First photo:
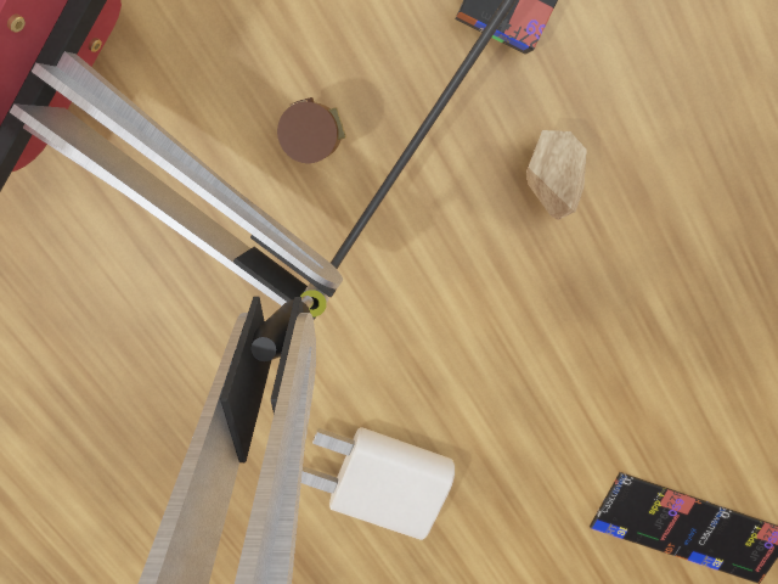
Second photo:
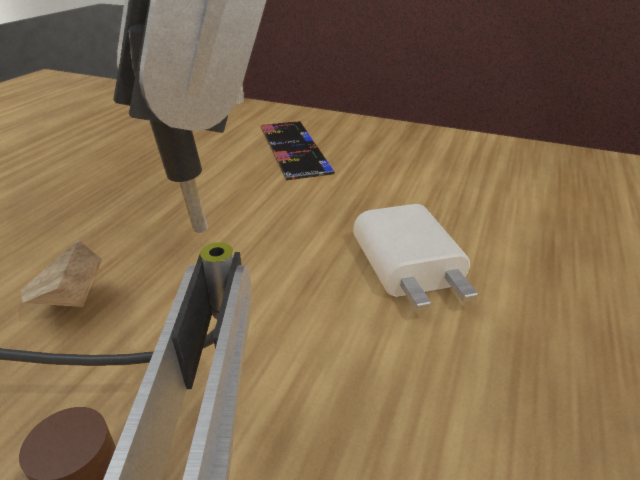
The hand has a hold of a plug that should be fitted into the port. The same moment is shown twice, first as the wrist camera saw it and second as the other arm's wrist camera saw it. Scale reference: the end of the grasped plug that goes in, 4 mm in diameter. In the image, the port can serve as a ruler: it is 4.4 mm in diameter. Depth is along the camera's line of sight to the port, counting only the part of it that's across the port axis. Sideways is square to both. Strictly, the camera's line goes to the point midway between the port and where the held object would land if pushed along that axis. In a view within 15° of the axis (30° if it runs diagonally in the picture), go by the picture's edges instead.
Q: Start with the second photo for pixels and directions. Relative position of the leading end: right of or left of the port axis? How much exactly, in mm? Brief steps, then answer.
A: Leading end at (200, 229), port at (216, 251)
Gap along the axis ≈ 9.0 mm
Pushed straight in, it lands at (205, 256)
Its miss has a component of 11.8 px left
Scale that way ≈ 3.65 px/mm
Offset = 11.8 / 3.65 = 3.2 mm
So: left, 3.2 mm

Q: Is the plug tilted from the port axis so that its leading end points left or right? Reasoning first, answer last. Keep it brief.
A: Leading end at (200, 229)
50 mm back along its center line: (145, 36)
If it were straight, that would be at (167, 31)
The difference has a component of 21.8 px left
At about 5.09 px/mm, that's 21.8 / 5.09 = 4.3 mm
Its rear end leans asin(4.3 / 50) = 5° that way, so its leading end points right
So: right

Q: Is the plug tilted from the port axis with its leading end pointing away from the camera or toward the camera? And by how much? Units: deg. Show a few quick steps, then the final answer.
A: Leading end at (200, 229)
50 mm back along its center line: (145, 36)
If it were straight, that would be at (167, 31)
The difference has a component of 2.8 px toward the camera
At about 1.12 px/mm, that's 2.8 / 1.12 = 2.5 mm
Its rear end leans asin(2.5 / 50) = 3° that way, so its leading end points away from the camera
So: away, 3 degrees

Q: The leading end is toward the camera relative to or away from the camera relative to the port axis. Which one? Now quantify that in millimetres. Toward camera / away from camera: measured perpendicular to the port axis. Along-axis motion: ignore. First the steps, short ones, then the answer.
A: The second photo: leading end at (200, 229), port at (216, 251)
The first photo: leading end at (307, 301), port at (312, 303)
Let g be the gap along the axis, d the offset away from the second photo's camera, and s the offset to the right in the second photo
s ≈ -3.2 mm
In the second photo it looks 6.5 mm out along the axis: 0.81 g + 0.59 d + 0.01 s = 6.5
In the first photo it looks -1.7 mm across the axis (right is positive): 0.99 d + 0.13 s = -1.7
Solving: g = 9.0 mm, d = -1.3 mm
So: toward, 1.3 mm
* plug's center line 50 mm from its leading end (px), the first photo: (265, 347)
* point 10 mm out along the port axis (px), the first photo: (307, 313)
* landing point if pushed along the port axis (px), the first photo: (311, 293)
